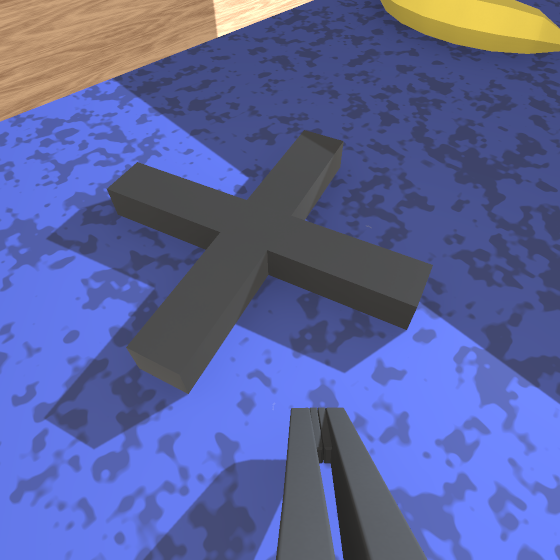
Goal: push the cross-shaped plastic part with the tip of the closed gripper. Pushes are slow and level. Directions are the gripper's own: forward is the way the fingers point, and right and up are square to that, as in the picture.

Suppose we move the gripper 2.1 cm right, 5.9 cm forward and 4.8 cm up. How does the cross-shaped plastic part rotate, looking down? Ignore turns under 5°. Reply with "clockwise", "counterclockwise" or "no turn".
counterclockwise

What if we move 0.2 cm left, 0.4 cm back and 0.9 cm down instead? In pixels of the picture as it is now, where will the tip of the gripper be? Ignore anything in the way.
(311, 448)

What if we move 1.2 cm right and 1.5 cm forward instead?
(348, 388)
